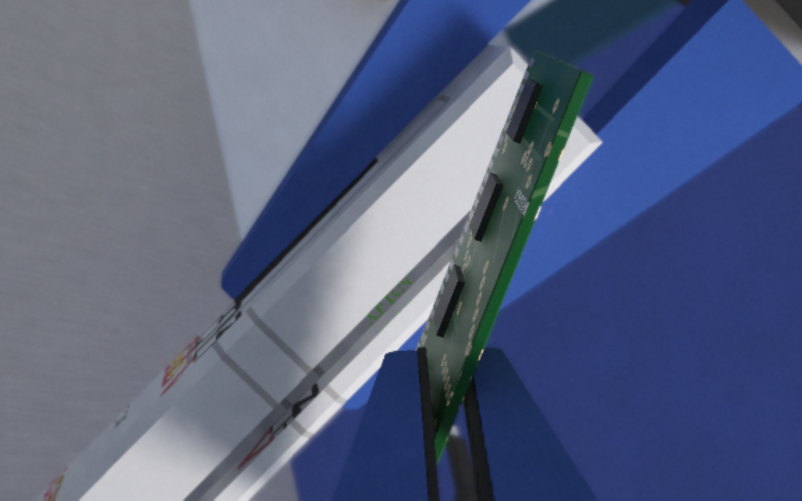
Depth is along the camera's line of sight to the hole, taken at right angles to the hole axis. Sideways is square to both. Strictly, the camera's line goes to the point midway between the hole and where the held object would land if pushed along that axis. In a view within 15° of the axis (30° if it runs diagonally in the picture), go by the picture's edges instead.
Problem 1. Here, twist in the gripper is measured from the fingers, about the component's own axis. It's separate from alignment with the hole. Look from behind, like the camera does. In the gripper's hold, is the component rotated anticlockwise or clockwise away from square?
It's rotated clockwise by 24 degrees.

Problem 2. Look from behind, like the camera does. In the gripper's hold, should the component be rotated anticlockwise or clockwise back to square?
It should be rotated anticlockwise by 24 degrees.

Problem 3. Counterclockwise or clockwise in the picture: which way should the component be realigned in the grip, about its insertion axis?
counterclockwise

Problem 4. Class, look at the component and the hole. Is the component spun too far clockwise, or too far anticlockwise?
anticlockwise

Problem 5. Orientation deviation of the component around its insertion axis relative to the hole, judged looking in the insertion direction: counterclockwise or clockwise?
counterclockwise

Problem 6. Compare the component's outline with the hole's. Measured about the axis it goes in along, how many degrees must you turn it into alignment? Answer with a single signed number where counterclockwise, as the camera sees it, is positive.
-25 degrees

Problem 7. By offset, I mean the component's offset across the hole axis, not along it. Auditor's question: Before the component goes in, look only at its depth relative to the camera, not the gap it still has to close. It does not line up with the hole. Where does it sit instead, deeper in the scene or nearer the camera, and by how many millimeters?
Nearer the camera, 3.4 mm

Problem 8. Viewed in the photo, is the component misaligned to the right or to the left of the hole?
Right

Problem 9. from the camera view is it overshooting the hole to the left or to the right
to the right

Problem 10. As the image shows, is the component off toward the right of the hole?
Yes

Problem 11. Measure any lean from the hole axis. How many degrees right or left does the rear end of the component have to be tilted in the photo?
9° right.

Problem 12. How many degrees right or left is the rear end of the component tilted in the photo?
9° left.

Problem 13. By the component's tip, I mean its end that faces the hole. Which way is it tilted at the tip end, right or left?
right
